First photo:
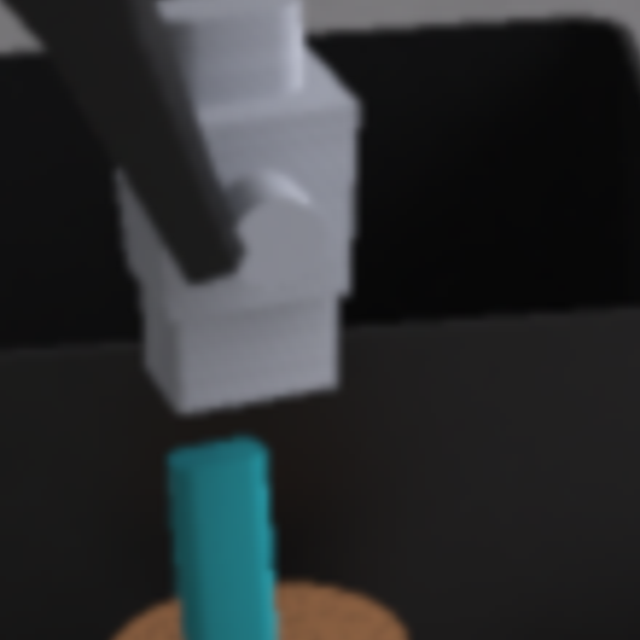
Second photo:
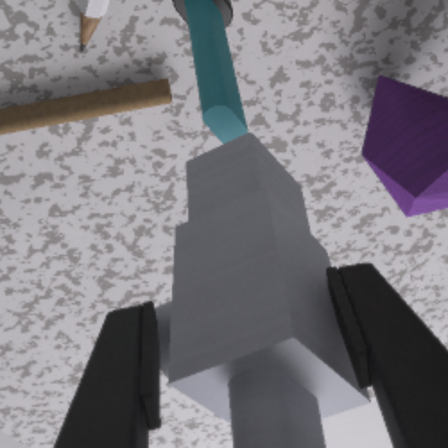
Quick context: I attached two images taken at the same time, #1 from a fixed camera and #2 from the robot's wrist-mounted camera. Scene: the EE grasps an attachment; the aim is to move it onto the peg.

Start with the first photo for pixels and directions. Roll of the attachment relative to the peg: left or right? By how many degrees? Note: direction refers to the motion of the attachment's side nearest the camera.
1.7 deg right
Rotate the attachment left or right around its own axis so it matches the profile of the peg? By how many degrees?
1.7 deg left
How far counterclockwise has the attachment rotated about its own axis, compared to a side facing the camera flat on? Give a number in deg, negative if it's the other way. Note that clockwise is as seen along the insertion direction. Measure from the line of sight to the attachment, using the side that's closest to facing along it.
16.5
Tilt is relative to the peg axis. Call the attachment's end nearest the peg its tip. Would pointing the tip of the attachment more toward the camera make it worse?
No
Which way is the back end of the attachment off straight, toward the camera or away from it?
Toward the camera, by 3.6°.
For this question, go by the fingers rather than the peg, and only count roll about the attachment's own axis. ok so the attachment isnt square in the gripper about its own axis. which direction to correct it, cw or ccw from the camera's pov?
cw
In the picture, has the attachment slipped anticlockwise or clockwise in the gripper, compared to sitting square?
anticlockwise
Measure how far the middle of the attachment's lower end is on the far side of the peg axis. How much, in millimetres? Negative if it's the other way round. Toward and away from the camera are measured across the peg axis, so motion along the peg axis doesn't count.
1.4
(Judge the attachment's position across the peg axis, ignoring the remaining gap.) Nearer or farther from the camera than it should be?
farther
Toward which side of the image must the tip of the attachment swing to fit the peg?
Right
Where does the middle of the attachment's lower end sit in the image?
x=240, y=376
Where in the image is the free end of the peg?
x=215, y=454
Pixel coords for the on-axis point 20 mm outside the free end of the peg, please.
x=205, y=322
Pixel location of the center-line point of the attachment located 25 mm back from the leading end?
x=234, y=212
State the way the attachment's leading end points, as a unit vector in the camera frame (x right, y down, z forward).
[0.02, 0.91, 0.41]
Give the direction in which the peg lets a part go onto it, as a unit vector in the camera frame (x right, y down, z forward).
[0.05, 0.93, 0.35]
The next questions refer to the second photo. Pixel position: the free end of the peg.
x=225, y=125
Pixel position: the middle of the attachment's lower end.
x=244, y=174
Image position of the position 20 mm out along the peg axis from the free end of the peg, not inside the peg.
x=239, y=199
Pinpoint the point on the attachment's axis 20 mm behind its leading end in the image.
x=256, y=262
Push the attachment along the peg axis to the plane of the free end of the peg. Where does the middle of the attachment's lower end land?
x=236, y=136
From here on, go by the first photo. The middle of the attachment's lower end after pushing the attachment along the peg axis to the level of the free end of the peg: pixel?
x=245, y=447
